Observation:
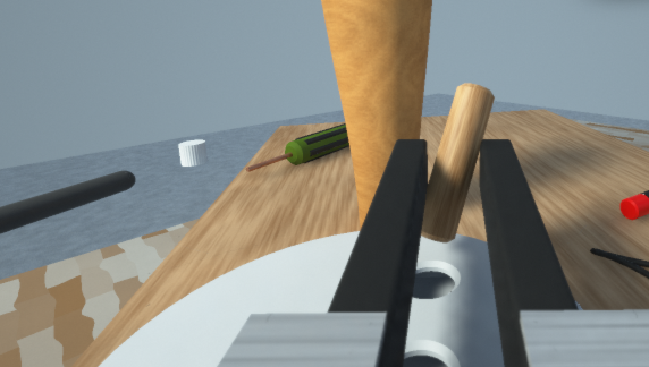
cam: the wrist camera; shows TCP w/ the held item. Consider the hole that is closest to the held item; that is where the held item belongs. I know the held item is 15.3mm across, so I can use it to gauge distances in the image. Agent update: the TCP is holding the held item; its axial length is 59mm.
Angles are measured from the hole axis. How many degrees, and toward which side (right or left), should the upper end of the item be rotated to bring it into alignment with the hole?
19° to the left

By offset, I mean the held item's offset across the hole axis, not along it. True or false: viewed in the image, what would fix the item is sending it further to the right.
False

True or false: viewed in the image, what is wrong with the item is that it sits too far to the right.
True

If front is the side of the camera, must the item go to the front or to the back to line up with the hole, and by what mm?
To the front, 10.1 mm.

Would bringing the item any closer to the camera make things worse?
No

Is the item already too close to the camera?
No

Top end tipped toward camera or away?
away

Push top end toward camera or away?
toward
